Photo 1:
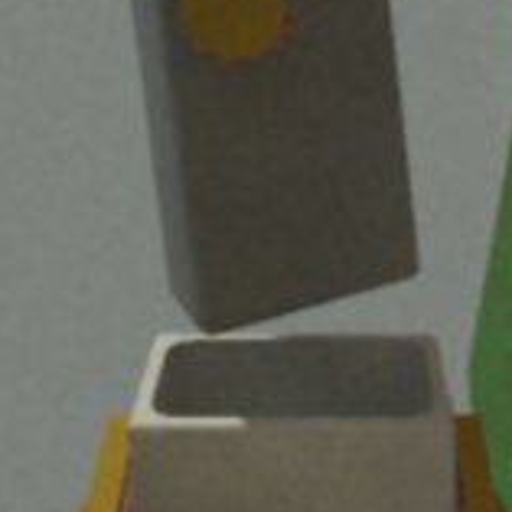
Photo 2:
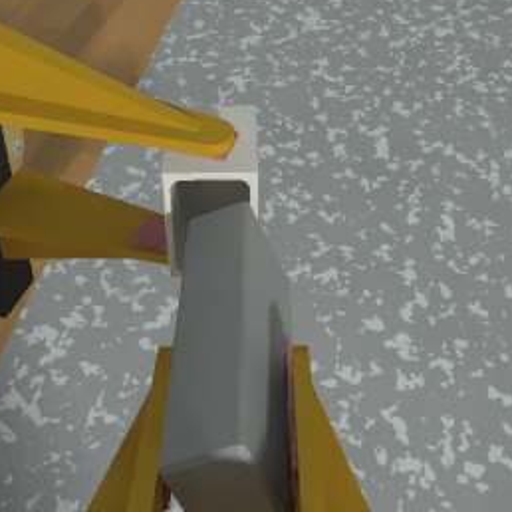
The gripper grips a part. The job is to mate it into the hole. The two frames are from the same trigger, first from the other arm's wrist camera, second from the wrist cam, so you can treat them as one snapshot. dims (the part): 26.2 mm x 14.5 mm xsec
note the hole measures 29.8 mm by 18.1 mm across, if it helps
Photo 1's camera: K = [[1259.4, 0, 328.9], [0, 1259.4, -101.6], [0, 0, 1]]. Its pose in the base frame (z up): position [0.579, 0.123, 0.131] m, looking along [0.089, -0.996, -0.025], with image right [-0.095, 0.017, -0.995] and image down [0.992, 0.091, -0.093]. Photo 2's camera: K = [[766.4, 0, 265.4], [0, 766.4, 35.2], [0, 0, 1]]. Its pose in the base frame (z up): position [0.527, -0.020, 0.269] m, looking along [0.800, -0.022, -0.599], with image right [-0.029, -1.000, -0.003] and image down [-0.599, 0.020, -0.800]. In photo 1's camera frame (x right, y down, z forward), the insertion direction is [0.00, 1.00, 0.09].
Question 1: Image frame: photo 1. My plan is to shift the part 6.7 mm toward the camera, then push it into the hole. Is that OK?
Not yet. Tilt the part's rear end 7 degrees right, pivoting on its leading end. Turn it 22 degrees clockwise, as seen from its rear end. Then make that move, and push it straight in.
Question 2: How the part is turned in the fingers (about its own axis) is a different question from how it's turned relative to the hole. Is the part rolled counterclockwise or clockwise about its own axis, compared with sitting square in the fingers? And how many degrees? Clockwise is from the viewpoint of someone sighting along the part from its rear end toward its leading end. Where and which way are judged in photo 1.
22 degrees counterclockwise
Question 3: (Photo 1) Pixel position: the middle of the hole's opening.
(294, 375)
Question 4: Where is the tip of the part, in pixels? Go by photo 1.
(294, 286)
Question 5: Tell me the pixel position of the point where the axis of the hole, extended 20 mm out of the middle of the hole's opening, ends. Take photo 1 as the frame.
(294, 198)
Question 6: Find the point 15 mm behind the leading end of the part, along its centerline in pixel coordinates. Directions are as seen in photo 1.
(279, 160)
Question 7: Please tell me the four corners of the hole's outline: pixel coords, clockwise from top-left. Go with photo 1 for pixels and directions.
(169, 339), (424, 339), (437, 417), (146, 417)
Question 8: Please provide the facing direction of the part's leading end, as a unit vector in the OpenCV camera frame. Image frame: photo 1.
[0.12, 0.99, 0.11]
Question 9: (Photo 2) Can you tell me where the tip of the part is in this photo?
(240, 251)
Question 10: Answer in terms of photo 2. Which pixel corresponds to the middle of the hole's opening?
(211, 228)
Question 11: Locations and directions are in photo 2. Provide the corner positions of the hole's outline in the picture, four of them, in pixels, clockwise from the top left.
(169, 180), (250, 179), (250, 272), (175, 273)
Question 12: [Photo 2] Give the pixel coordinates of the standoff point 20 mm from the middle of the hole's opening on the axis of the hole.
(208, 298)
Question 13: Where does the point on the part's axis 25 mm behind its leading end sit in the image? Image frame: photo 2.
(238, 337)
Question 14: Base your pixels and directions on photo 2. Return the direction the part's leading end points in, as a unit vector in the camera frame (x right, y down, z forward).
[-0.01, -0.42, 0.91]
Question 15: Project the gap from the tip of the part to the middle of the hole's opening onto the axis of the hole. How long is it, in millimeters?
7.4 mm
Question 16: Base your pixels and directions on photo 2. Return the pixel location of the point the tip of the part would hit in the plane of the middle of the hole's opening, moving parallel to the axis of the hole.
(240, 227)
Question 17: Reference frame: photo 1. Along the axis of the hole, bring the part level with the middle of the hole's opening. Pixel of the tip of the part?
(295, 348)
